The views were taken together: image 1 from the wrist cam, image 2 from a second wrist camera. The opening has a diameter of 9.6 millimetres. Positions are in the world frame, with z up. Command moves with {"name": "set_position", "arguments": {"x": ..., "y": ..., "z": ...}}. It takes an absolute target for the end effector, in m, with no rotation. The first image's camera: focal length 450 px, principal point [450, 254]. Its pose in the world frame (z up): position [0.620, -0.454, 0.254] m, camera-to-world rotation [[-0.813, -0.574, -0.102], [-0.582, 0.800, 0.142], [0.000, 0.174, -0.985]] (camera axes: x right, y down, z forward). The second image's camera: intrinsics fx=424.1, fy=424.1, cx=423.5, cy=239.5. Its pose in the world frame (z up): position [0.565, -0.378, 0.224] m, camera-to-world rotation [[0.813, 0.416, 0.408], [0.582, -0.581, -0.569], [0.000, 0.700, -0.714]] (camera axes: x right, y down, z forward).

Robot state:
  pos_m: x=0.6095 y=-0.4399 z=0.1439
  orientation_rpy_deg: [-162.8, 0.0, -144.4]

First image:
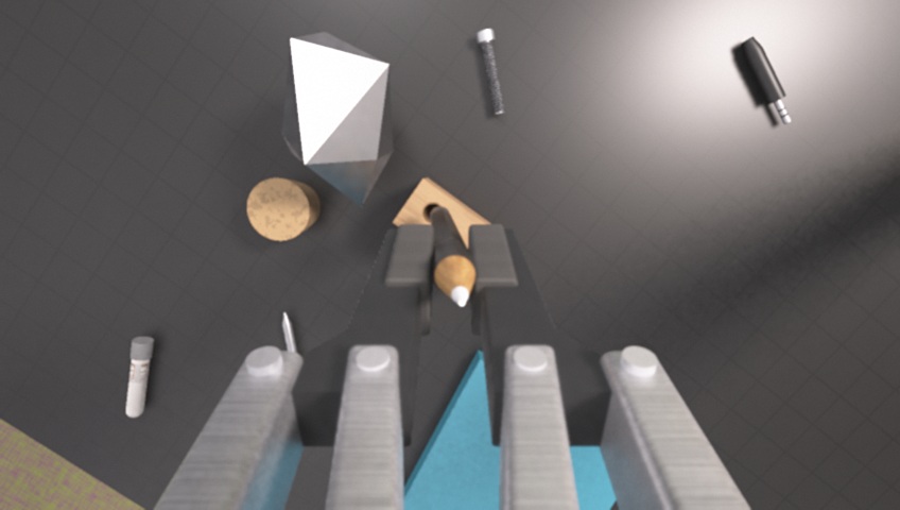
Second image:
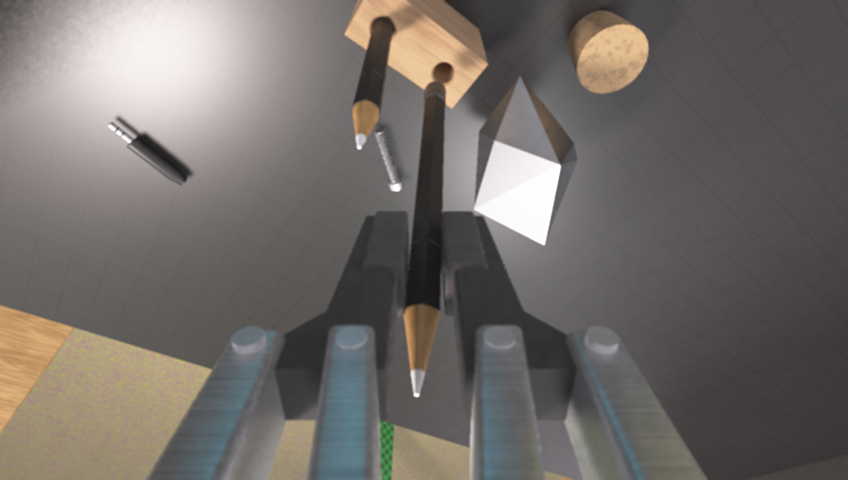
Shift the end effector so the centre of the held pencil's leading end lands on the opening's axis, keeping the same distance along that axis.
{"name": "set_position", "arguments": {"x": 0.6125, "y": -0.4375, "z": 0.1439}}
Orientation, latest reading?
[-162.8, 0.0, -144.4]
